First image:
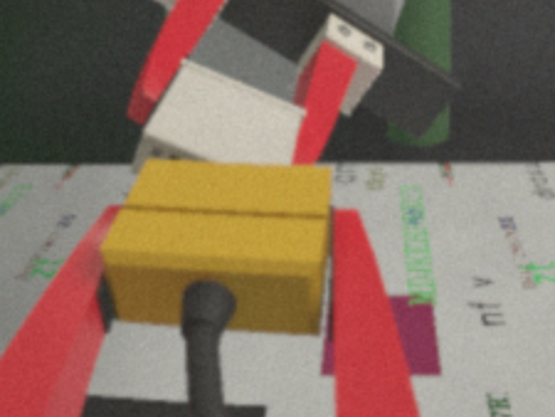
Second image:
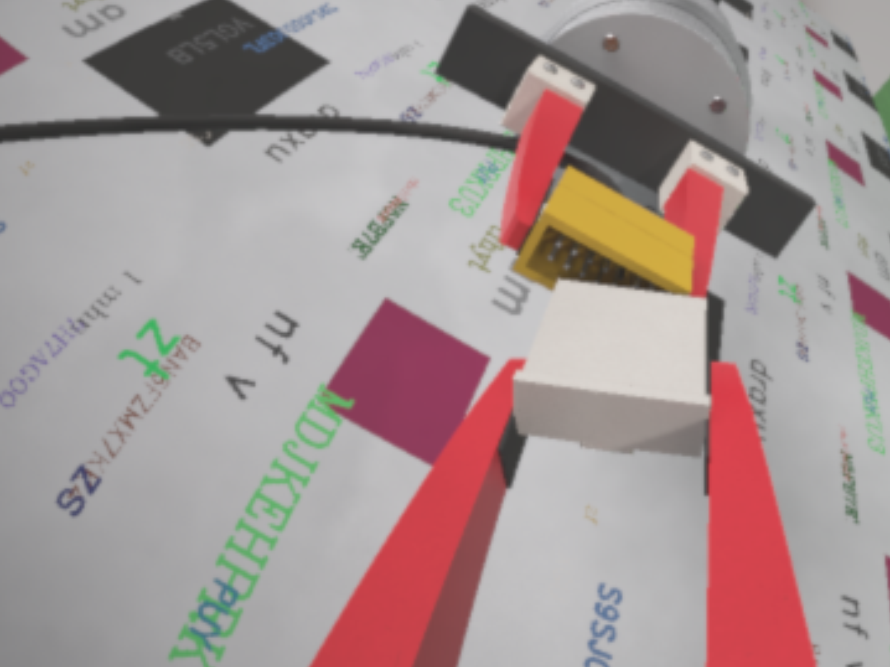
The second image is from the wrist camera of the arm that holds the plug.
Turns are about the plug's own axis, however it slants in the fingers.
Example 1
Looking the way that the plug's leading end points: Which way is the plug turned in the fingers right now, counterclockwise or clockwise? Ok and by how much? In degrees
clockwise, 8 degrees
